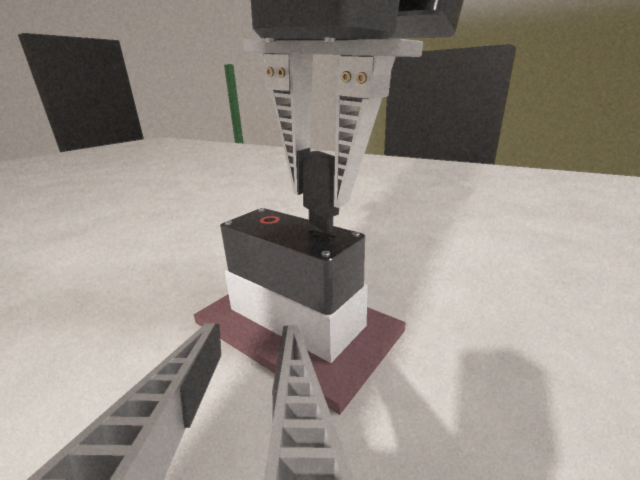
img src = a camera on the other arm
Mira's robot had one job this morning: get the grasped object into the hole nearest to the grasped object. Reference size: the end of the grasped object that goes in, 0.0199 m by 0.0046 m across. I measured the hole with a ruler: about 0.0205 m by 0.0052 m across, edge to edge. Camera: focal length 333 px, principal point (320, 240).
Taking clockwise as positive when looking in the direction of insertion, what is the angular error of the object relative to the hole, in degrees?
14°
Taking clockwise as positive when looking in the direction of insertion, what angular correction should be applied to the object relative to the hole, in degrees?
-14°
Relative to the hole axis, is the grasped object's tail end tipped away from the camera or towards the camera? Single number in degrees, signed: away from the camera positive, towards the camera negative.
-4
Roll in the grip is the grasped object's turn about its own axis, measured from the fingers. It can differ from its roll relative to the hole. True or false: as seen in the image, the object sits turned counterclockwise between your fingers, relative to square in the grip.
False
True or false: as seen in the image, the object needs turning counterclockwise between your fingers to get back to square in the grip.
True
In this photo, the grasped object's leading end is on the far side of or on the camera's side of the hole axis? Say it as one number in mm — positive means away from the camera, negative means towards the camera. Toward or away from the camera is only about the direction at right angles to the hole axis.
4.0
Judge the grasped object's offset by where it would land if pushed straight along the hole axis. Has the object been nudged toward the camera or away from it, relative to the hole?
Away from it
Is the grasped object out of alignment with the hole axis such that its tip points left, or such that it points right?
Left
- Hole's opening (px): (321, 234)
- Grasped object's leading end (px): (320, 226)
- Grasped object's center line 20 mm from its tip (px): (321, 196)
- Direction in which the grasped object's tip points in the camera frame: [-0.02, 0.87, 0.49]
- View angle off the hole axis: 66°
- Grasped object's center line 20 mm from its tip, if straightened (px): (319, 196)
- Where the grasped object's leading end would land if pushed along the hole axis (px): (320, 231)
